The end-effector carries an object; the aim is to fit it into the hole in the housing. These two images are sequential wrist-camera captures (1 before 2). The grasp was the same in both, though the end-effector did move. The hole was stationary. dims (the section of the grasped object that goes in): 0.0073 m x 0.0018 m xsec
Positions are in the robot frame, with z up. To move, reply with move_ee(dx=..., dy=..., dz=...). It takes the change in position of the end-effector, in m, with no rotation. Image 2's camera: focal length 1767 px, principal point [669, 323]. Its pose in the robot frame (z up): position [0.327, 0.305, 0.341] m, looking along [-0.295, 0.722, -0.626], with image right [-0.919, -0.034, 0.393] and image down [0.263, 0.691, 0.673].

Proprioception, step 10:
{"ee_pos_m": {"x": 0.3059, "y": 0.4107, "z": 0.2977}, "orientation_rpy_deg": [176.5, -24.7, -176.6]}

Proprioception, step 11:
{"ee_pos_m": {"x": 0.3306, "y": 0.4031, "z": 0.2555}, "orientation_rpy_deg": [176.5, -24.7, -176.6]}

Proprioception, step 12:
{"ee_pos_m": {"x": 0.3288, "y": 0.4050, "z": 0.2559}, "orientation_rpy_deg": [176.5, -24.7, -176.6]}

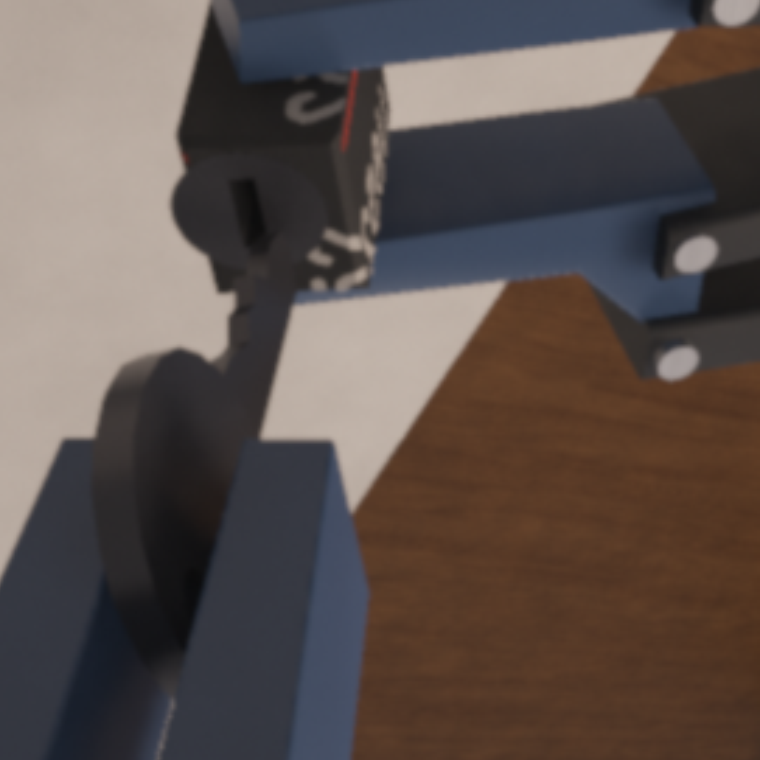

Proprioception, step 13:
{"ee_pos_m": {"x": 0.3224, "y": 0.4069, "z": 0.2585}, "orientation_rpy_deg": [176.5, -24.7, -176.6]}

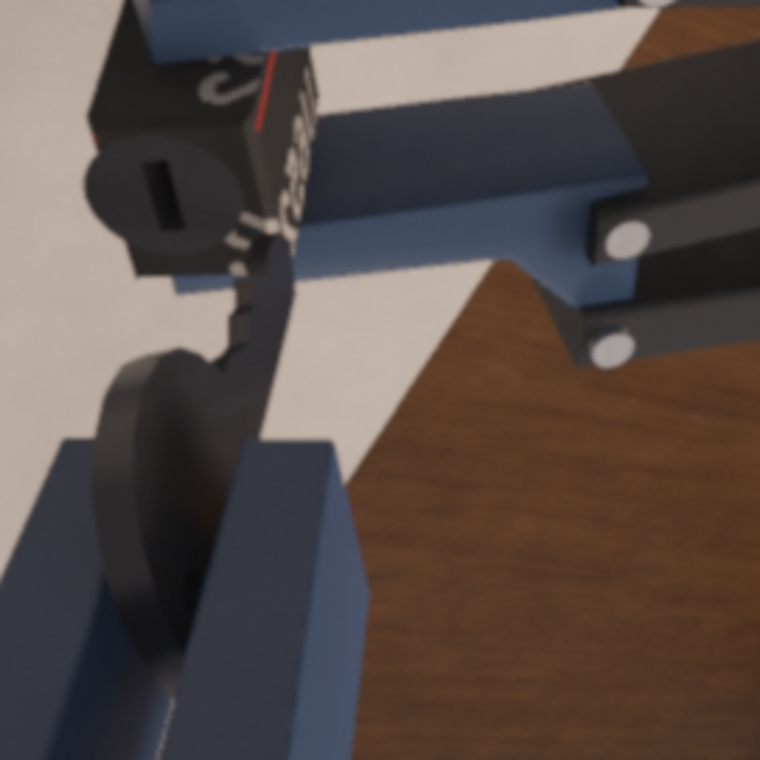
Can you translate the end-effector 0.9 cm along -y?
move_ee(dx=0.0000, dy=-0.0090, dz=0.0000)
